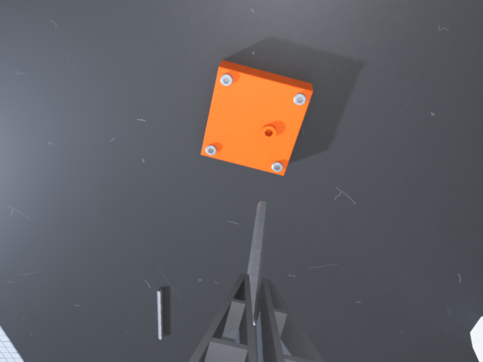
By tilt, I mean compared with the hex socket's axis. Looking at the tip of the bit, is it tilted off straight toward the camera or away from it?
Away
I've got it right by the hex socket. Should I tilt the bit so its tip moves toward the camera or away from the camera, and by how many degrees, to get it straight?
Tip toward the camera, 2°
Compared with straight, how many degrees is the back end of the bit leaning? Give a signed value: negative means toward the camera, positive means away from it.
-2°
